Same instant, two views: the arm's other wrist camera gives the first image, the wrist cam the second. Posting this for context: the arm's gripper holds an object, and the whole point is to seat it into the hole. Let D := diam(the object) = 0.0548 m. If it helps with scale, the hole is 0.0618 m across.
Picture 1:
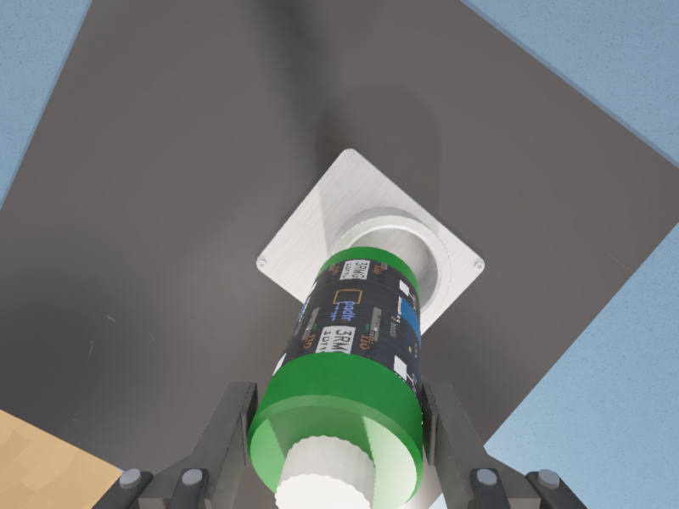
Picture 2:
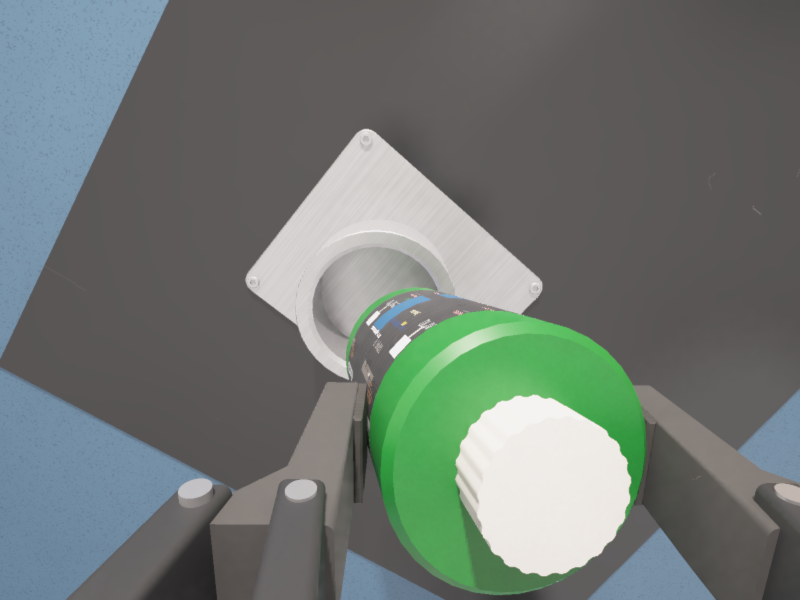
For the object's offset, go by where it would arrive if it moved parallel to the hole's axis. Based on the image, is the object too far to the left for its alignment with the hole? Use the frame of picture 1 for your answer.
Yes

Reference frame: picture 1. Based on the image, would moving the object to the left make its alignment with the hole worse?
Yes

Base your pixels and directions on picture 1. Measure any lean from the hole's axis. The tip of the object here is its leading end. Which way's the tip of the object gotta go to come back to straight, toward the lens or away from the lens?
Away

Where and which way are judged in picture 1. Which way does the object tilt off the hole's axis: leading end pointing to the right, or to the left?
Right

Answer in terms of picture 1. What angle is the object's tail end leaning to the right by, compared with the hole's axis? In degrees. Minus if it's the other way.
-12

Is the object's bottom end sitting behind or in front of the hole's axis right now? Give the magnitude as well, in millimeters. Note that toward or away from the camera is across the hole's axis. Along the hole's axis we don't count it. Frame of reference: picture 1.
In front, 9.4 mm
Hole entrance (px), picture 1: (389, 276)
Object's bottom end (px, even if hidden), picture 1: (366, 292)
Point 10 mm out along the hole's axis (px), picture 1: (391, 282)
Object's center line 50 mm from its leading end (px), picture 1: (353, 355)
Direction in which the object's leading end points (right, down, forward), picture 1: [0.17, -0.44, 0.88]
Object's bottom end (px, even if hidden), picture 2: (414, 355)
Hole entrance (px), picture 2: (376, 311)
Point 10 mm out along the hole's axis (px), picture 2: (375, 318)
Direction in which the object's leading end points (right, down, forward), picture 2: [-0.18, -0.09, 0.98]
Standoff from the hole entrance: 40.5 mm
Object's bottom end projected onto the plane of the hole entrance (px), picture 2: (411, 321)
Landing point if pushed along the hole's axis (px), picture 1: (362, 269)
